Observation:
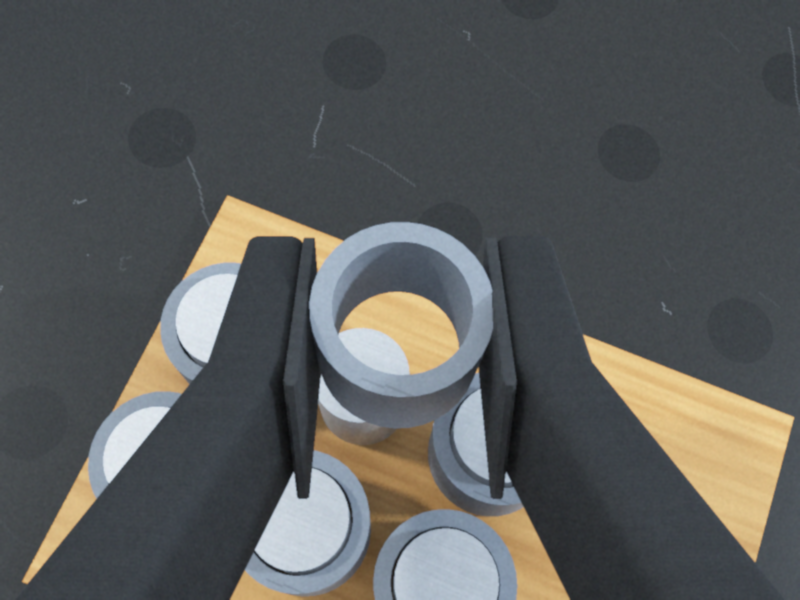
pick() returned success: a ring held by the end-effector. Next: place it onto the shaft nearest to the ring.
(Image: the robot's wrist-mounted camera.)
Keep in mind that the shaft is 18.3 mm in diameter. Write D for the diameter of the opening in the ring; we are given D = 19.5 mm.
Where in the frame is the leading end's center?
[397, 349]

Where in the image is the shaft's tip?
[360, 374]

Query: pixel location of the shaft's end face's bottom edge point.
[360, 422]

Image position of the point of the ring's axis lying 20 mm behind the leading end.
[402, 307]

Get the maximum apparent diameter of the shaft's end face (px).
97 px

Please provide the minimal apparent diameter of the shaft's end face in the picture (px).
93 px

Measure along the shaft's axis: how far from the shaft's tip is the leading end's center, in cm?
Unclear when looking along the axis: probably 2.30 to 4.10 cm. A side view would settle it.

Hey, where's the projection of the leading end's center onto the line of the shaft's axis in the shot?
[357, 331]

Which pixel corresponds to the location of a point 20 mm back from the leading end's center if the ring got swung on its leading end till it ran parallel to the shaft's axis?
[400, 308]

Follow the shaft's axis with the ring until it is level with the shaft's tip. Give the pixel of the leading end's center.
[395, 389]

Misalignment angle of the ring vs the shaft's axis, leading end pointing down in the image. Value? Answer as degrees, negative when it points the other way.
0.7

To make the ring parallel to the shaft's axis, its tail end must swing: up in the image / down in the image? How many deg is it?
Down, 0.7°

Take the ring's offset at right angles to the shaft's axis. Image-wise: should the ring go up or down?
Up
